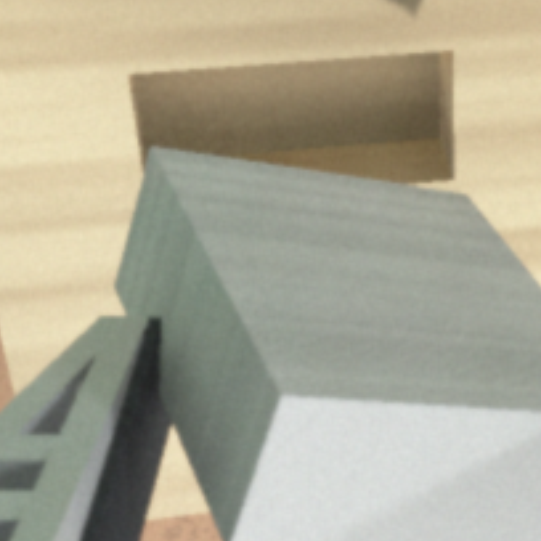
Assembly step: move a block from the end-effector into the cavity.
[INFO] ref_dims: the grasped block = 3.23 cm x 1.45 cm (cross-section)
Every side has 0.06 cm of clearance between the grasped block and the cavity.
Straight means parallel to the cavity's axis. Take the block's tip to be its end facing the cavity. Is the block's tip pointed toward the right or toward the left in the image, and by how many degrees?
Toward the left, 12.4°

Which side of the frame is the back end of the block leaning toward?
Right

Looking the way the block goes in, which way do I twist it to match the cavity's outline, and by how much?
Counterclockwise, 21.1°

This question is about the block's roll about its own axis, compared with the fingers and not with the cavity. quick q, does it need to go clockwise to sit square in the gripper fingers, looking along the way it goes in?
no

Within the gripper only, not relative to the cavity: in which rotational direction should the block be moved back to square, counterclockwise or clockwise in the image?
Counterclockwise

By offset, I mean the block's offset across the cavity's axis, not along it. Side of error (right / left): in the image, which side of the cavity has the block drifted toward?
Left

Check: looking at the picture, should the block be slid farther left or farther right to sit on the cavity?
Farther right
